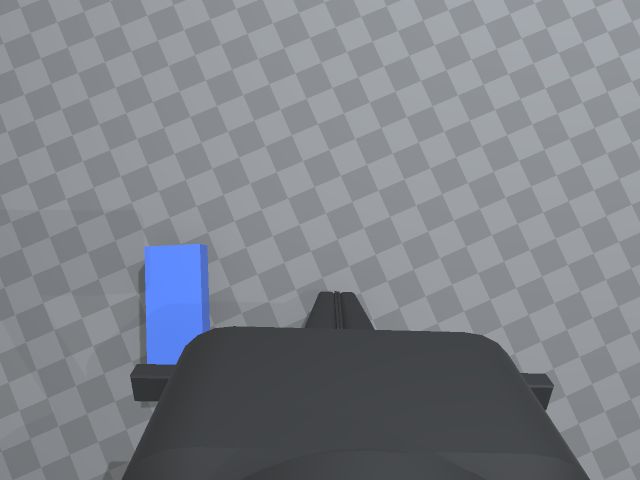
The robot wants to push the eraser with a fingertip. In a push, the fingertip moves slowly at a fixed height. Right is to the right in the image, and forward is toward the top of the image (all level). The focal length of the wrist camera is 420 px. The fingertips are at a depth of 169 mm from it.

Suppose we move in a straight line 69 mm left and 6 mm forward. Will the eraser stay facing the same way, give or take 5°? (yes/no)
no

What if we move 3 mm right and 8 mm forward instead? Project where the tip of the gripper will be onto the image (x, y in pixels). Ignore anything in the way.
(344, 284)

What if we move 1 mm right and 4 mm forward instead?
(338, 293)

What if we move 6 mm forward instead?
(336, 289)
